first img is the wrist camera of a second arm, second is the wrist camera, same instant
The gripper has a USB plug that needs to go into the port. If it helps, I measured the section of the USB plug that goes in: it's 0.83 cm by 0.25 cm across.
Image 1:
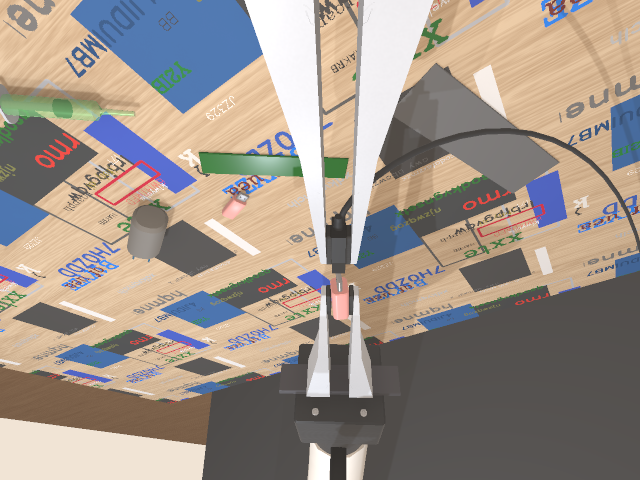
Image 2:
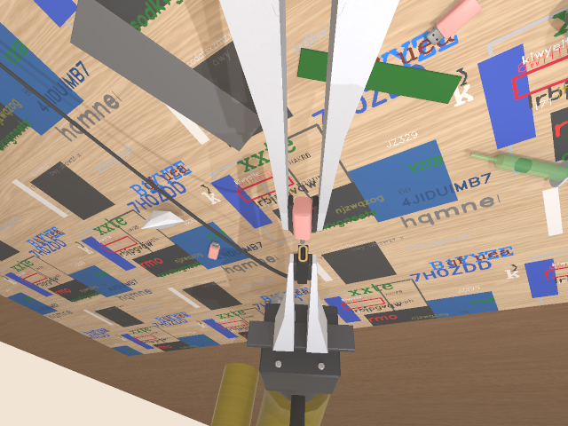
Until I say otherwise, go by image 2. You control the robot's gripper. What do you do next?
Tilt the USB plug's back end 5° to the far side, pivoting on its tip. Turn it 7° counterclockwise, as seen from its back end. Move the USB plug 2 mm to the near side. Then slide it straight in.
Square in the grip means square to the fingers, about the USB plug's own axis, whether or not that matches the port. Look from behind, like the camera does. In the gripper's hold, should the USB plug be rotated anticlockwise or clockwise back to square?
It should be rotated anticlockwise by 7 degrees.
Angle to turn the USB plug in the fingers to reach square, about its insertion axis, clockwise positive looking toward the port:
-7°
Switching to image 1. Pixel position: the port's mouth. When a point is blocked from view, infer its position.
[338, 263]
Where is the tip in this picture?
[338, 276]
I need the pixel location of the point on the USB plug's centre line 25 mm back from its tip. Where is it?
[340, 307]
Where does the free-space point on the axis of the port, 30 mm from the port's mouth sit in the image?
[338, 299]
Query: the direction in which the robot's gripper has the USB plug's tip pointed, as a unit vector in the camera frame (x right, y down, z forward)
[-0.06, -0.72, -0.69]
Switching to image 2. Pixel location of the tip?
[303, 237]
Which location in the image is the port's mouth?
[303, 253]
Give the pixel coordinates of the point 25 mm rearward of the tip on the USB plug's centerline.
[302, 210]
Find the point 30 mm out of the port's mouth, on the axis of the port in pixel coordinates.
[304, 218]
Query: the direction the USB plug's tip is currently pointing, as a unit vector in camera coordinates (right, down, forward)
[0.06, 0.56, 0.82]
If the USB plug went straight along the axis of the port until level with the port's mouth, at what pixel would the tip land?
[302, 250]
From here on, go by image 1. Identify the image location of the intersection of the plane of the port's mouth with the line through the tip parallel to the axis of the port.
[338, 260]
